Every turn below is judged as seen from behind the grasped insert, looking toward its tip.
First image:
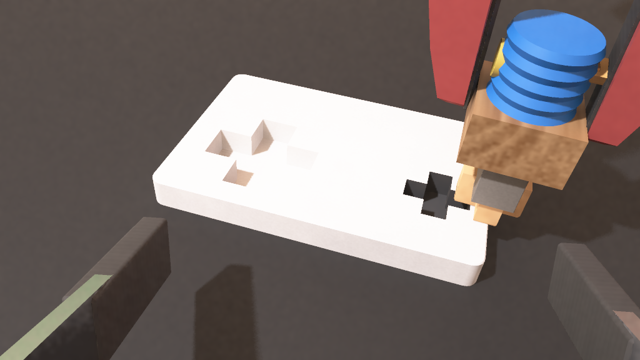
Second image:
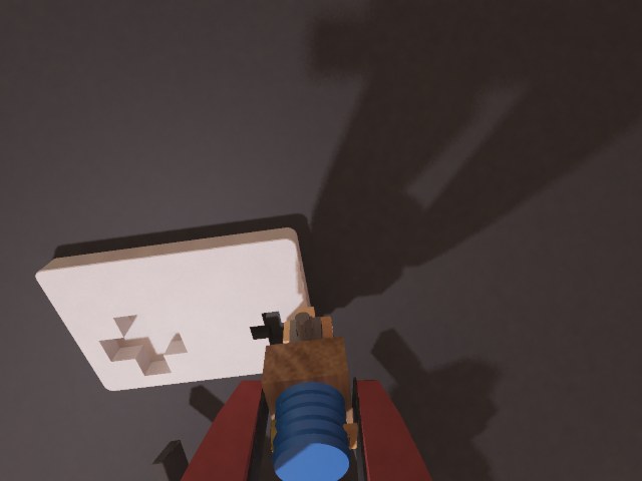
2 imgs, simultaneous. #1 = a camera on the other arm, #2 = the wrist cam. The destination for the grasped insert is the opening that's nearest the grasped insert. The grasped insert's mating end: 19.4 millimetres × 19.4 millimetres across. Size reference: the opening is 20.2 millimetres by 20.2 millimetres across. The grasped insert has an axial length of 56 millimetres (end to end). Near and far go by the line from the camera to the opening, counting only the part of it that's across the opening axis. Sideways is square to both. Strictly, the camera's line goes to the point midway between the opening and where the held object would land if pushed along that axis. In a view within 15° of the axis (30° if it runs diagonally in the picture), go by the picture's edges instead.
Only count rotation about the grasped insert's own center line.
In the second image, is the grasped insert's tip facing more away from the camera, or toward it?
Away
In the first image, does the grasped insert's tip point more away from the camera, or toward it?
Away
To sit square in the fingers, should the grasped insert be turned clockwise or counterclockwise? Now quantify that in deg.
7 degrees clockwise
